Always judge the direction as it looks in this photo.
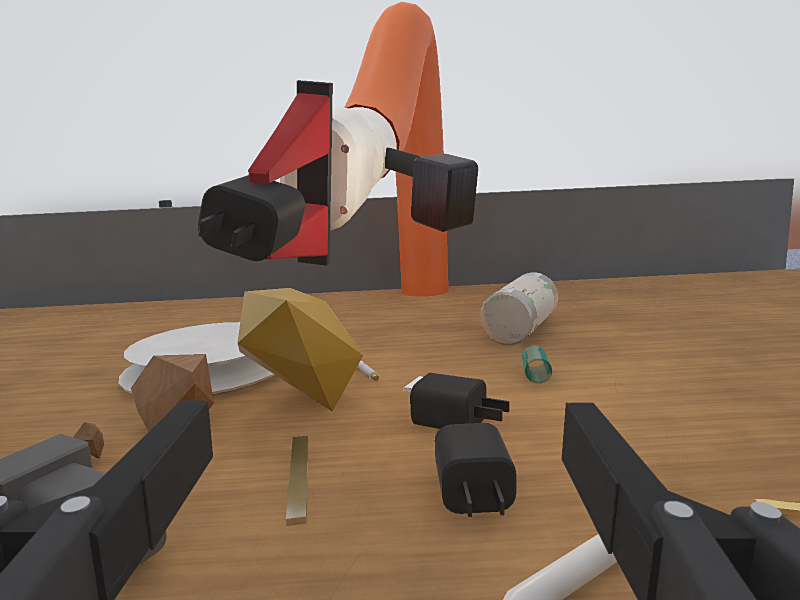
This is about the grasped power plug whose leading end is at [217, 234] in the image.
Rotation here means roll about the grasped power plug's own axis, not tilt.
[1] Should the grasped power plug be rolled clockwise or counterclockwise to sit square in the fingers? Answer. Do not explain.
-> Counterclockwise

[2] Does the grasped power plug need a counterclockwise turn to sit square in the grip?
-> Yes
